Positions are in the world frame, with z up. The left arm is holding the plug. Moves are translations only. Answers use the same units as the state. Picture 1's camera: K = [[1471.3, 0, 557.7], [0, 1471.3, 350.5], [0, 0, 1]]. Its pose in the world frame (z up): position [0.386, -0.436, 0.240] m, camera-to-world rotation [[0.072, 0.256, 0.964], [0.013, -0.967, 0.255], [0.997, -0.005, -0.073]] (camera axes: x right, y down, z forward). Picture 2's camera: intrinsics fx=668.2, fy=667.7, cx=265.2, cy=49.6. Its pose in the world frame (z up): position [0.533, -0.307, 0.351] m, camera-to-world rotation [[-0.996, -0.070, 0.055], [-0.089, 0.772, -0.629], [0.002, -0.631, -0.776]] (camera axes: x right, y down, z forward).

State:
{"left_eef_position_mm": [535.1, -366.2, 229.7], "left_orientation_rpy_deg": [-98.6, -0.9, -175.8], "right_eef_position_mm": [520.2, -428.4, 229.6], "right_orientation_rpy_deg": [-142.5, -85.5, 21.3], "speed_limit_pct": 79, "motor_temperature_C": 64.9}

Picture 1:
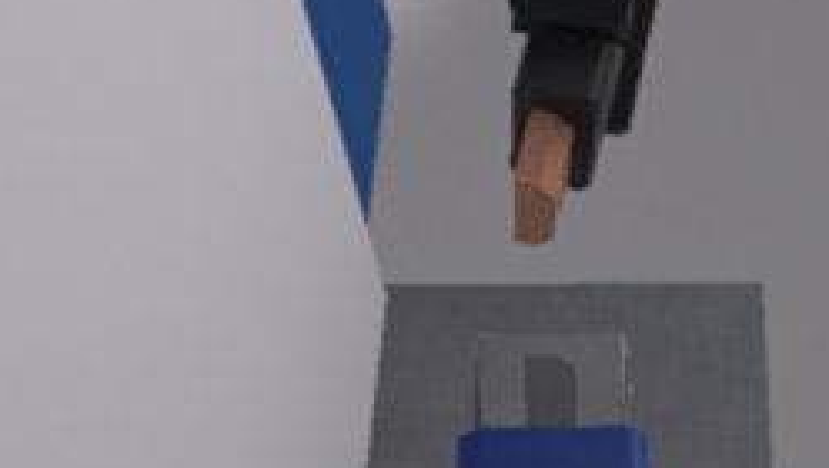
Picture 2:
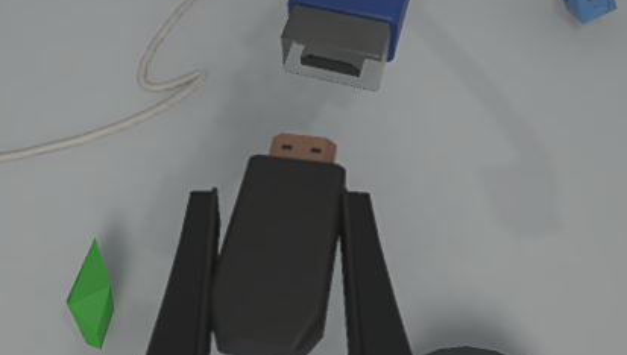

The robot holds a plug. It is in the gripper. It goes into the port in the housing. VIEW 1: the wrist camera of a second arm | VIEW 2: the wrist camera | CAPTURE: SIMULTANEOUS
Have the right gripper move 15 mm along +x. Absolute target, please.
[535.2, -428.4, 229.6]
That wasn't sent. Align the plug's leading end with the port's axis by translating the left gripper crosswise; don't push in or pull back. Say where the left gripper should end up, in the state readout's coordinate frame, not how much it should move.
[535.2, -366.1, 231.4]
